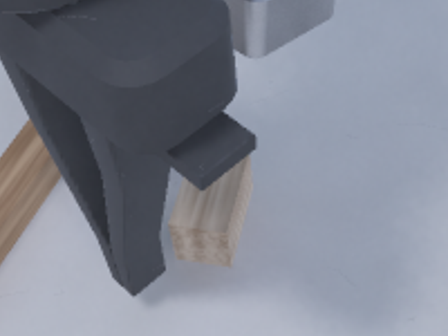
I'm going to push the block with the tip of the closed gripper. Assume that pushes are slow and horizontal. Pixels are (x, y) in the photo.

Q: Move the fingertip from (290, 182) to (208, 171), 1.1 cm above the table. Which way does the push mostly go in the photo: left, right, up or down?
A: left

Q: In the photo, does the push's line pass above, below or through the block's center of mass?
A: Above it

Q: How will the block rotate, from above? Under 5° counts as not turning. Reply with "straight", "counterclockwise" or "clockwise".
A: counterclockwise
